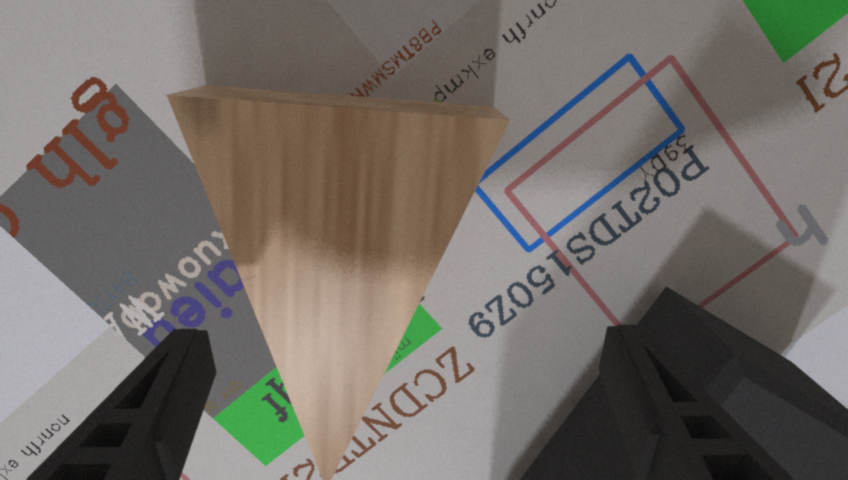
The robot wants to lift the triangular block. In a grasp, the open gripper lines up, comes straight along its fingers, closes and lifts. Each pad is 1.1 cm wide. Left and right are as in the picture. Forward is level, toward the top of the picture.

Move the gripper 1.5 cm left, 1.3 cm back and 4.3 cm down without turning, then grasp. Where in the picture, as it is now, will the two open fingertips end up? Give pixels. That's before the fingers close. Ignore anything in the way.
(207, 319) and (495, 317)

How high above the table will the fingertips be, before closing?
1.2 cm

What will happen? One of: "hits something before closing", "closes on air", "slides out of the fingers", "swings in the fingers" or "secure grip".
secure grip

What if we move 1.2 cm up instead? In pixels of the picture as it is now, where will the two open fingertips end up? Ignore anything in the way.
(193, 382) and (621, 377)

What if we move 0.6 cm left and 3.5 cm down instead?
(228, 284) and (537, 282)
